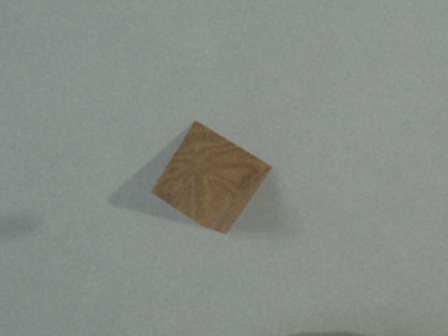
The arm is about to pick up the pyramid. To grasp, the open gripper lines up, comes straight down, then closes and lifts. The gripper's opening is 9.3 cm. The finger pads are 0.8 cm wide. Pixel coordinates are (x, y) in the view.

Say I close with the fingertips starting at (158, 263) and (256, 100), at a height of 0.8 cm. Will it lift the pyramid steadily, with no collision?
Yes.
